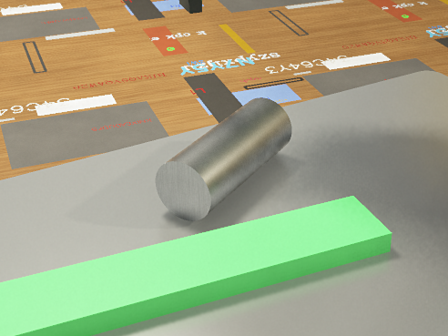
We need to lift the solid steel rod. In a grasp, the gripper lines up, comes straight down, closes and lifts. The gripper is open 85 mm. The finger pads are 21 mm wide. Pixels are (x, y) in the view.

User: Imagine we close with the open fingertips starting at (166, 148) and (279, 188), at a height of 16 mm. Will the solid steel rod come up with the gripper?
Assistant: Yes
